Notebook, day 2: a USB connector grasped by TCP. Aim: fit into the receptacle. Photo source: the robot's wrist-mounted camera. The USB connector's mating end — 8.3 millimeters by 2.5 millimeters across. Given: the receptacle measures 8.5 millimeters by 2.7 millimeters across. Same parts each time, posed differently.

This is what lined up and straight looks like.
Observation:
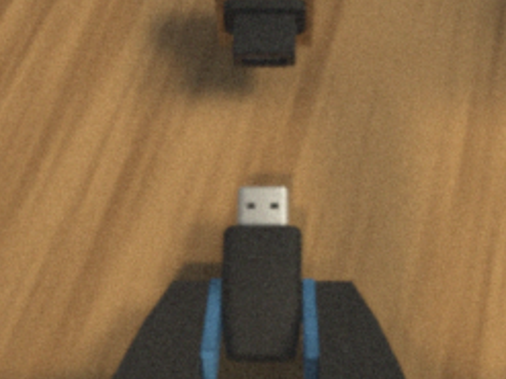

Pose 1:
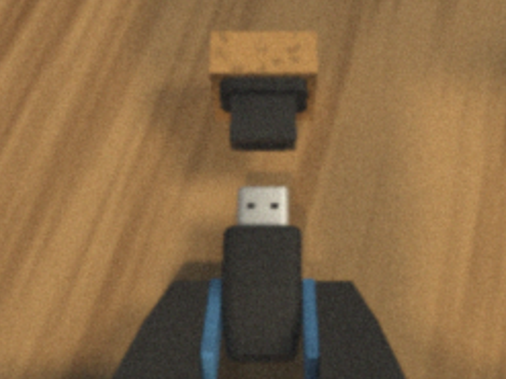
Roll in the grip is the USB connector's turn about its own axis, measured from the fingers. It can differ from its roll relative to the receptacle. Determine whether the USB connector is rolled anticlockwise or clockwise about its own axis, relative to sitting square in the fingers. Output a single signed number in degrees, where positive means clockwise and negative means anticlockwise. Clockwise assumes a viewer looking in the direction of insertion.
0

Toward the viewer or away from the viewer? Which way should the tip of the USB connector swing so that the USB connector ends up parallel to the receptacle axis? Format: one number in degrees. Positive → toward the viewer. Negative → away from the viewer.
0

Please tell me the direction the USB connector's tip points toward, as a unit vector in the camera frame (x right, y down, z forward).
[0.00, -0.83, 0.56]

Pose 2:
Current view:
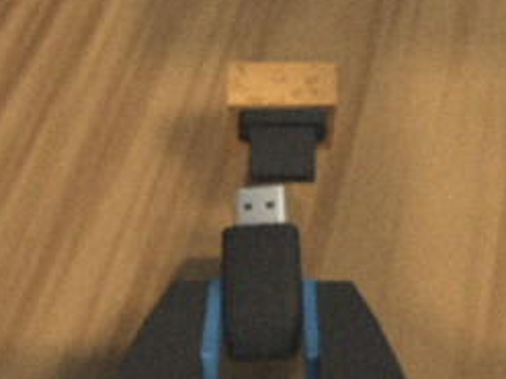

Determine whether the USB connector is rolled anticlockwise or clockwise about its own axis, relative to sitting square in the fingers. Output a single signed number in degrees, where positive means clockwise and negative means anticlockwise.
-5

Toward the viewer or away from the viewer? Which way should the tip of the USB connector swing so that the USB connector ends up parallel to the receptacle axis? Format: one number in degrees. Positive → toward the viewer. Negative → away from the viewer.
+2

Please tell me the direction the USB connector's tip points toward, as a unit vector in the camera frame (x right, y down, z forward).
[-0.03, -0.81, 0.58]

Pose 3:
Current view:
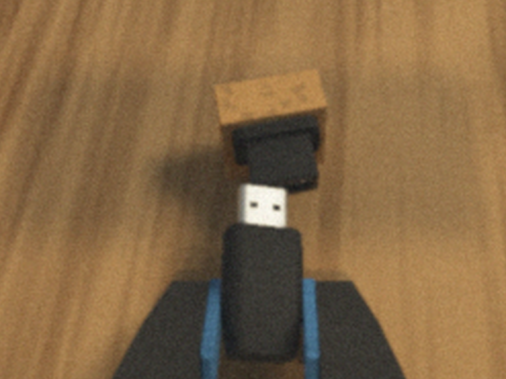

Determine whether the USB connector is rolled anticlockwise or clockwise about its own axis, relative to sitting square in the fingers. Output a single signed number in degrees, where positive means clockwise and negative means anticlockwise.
+19

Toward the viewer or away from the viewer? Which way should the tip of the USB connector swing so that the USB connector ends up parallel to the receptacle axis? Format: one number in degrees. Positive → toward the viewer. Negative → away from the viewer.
-7

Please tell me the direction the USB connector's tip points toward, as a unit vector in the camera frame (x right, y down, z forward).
[0.00, -0.83, 0.56]

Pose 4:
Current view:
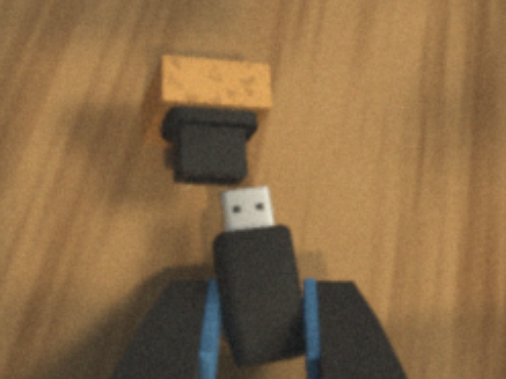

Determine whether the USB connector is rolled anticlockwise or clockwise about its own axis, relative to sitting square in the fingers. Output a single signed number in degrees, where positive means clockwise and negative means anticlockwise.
+10

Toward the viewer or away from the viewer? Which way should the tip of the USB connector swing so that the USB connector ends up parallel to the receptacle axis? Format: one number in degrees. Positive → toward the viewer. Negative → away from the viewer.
-2

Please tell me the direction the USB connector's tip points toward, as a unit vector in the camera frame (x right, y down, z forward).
[-0.17, -0.86, 0.49]

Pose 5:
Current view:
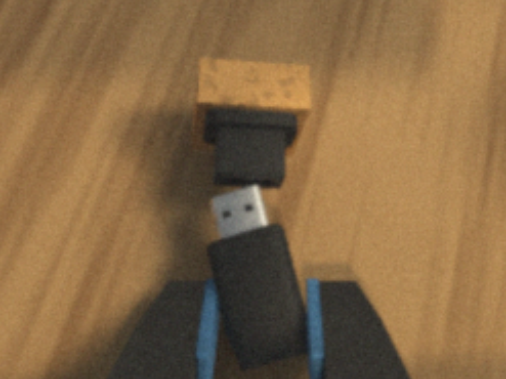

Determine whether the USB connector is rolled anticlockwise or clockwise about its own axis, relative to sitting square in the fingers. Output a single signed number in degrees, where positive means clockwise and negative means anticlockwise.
-8

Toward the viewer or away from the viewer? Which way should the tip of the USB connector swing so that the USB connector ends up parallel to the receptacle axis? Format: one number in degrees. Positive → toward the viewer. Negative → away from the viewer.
-7

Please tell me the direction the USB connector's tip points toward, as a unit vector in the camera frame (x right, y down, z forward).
[-0.26, -0.87, 0.43]

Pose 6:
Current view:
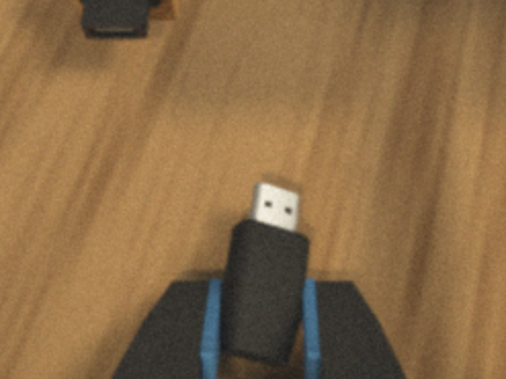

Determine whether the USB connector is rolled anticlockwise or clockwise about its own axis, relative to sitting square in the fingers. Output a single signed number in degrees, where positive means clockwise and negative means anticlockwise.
+27

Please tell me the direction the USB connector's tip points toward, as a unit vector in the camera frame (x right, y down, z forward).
[0.13, -0.82, 0.56]

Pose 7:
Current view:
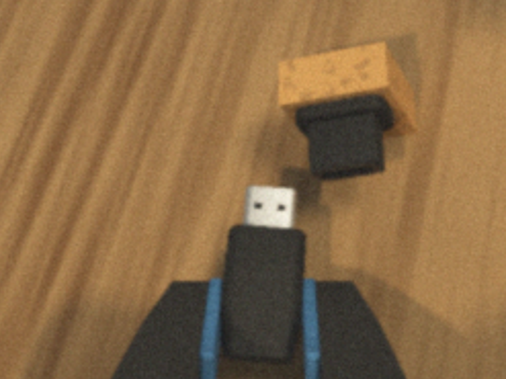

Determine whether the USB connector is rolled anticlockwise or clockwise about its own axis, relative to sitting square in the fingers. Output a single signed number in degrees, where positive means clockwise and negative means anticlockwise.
0

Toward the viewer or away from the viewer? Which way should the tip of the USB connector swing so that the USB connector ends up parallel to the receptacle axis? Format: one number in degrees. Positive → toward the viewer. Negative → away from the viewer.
-1

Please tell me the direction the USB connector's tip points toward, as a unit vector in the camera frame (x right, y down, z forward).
[0.08, -0.84, 0.53]
